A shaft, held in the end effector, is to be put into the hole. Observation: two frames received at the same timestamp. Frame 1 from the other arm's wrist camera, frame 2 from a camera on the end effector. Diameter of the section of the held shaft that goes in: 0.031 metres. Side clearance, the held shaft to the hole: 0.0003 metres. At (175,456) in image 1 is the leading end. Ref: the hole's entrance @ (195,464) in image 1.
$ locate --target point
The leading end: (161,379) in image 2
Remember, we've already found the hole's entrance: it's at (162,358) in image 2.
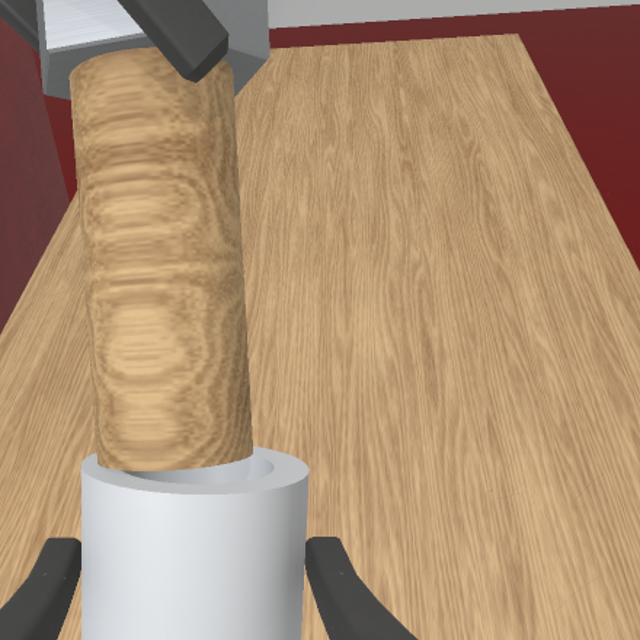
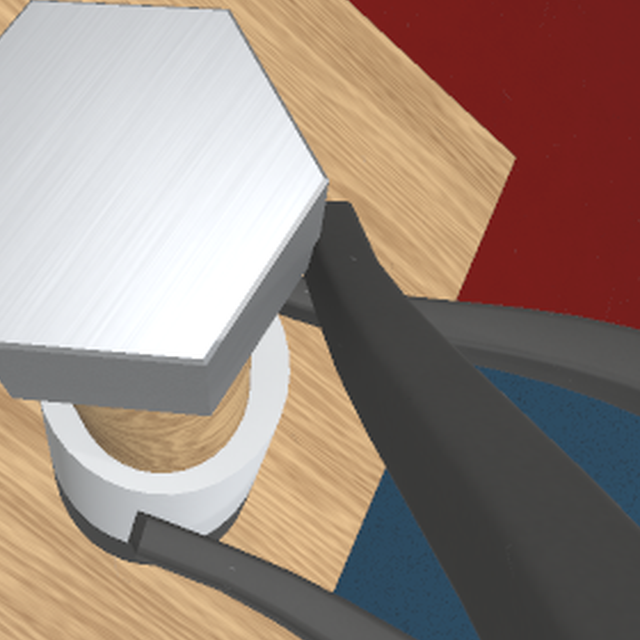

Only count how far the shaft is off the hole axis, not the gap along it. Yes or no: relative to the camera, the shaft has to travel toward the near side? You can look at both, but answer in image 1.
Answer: No
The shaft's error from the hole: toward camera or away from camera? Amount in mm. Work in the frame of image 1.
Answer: Toward camera, 1.1 mm.
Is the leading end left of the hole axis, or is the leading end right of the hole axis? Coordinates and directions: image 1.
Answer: left
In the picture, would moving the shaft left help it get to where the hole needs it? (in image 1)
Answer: No
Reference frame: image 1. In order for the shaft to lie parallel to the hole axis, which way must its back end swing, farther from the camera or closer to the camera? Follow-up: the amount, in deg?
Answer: closer, 4 degrees
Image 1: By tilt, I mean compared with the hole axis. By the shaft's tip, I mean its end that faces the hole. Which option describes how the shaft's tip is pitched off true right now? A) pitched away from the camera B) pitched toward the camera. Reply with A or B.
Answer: B
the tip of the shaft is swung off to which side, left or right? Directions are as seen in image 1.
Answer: right
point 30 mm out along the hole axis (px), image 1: (199,314)
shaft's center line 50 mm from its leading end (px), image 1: (159,200)
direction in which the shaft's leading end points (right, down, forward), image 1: [0.06, 0.99, 0.10]
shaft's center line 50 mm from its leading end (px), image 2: (141,295)
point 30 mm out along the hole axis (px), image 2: (167,299)
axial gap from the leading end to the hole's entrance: 0.17 cm
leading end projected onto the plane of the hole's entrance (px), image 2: (161,381)
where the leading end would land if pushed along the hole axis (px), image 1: (175,464)
